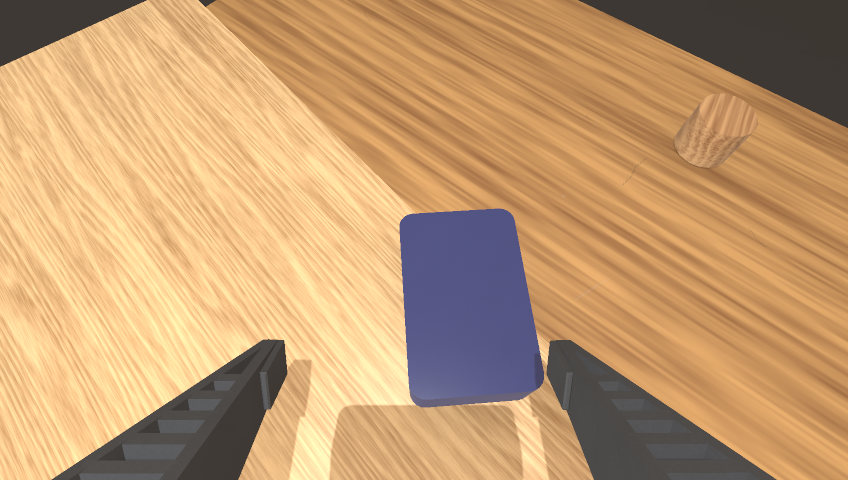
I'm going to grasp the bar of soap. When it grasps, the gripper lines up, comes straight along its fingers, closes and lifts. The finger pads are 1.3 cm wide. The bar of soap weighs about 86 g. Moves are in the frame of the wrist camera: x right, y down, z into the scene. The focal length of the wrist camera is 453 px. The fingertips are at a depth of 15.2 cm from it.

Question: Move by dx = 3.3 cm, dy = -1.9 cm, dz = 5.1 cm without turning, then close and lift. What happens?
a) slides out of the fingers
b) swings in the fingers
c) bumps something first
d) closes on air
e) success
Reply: e

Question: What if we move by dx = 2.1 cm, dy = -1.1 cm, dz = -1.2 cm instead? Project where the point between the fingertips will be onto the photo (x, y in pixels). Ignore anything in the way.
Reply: (483, 330)

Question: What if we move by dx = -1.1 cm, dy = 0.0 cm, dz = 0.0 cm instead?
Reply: (383, 356)
